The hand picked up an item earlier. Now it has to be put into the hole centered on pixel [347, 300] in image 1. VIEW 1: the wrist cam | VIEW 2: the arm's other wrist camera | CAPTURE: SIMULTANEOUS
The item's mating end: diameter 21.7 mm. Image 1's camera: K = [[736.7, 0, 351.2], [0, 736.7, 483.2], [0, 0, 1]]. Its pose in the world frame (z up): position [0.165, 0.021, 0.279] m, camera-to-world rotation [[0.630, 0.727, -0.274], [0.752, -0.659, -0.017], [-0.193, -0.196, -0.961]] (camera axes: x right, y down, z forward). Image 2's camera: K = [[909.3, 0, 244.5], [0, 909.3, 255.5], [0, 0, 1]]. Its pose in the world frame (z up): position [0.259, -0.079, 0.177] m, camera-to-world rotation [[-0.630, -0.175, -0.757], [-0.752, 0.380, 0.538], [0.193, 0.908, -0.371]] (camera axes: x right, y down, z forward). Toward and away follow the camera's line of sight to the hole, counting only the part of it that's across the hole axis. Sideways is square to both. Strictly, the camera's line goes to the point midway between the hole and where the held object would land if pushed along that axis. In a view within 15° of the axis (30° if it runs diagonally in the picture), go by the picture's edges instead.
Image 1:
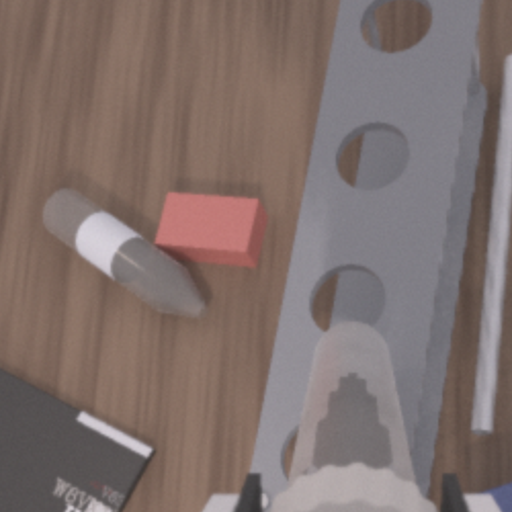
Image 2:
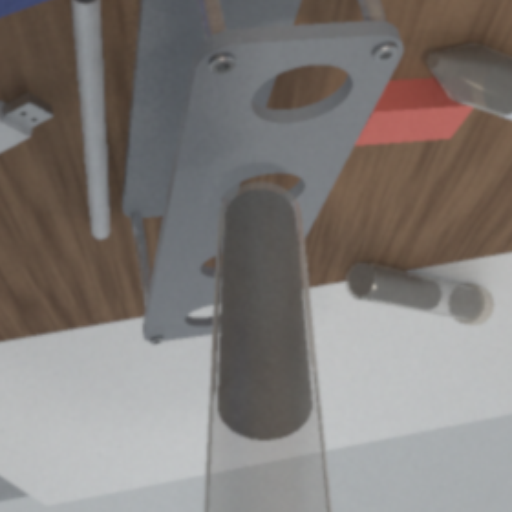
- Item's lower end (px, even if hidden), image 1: (351, 358)
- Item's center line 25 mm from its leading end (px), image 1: (351, 381)
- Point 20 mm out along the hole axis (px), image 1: (333, 271)
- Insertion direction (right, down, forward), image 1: [0.19, 0.20, 0.96]
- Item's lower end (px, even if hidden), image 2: (259, 216)
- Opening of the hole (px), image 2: (263, 194)
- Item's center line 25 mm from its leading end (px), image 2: (261, 271)
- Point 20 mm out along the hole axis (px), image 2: (277, 255)
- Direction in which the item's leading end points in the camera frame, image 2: [0.00, -0.55, 0.84]
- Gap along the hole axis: 19.3 mm
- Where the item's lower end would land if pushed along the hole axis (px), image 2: (245, 152)
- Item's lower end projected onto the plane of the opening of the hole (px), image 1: (363, 380)
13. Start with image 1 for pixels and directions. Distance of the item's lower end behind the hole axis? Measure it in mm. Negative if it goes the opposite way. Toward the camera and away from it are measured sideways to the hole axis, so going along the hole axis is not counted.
-27.3
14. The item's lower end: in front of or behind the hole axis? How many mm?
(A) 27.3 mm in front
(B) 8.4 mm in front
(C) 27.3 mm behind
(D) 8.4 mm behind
A
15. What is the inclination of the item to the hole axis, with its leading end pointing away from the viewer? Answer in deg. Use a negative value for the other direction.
35.7
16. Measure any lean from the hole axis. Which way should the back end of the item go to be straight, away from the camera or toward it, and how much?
Away from the camera, 35.7 degrees.
